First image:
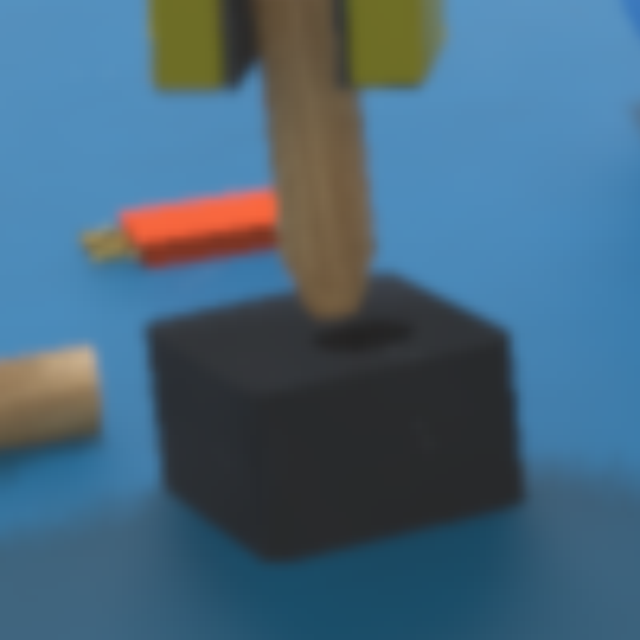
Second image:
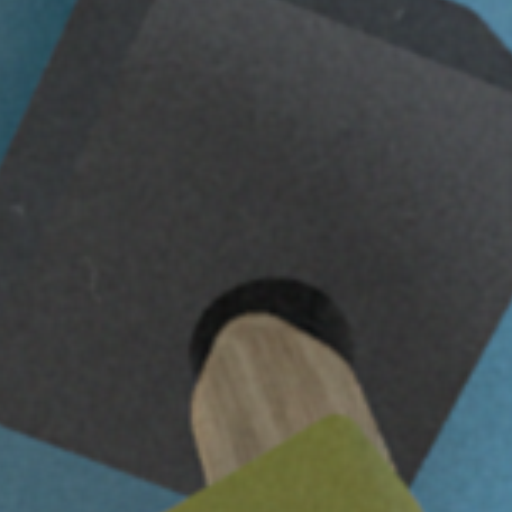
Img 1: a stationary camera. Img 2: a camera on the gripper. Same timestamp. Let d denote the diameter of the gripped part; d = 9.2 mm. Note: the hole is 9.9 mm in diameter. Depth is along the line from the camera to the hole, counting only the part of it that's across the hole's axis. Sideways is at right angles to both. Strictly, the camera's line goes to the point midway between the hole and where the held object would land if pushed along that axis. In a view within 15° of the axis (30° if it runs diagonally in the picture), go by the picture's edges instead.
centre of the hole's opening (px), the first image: (363, 336)
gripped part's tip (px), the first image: (334, 309)
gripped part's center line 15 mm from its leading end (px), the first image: (318, 157)
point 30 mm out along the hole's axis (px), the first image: (332, 29)
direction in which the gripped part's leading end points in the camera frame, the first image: [0.08, 0.97, 0.22]
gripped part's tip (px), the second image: (255, 351)
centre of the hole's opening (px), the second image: (271, 352)
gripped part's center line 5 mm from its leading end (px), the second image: (274, 404)
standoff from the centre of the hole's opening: 2.9 mm
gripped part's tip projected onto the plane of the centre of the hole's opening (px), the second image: (246, 323)
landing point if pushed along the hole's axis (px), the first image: (337, 338)
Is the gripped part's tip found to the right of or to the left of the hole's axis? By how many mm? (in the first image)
2.5 mm left
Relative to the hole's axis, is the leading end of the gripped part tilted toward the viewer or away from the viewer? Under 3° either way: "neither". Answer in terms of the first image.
neither
